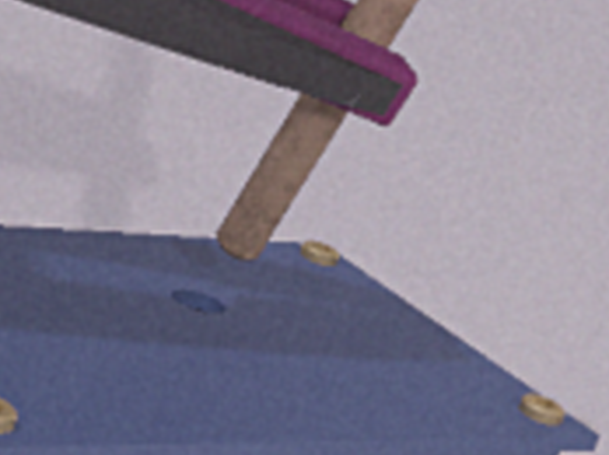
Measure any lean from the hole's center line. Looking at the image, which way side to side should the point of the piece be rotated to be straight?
Right

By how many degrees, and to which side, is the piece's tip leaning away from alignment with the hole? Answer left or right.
13 degrees, left

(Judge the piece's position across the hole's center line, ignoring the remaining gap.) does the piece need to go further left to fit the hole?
yes

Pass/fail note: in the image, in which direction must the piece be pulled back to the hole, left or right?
Left

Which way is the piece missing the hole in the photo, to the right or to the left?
It's missing it to the right.

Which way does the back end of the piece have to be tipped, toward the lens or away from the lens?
Away from the lens

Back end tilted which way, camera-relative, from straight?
Toward the camera.
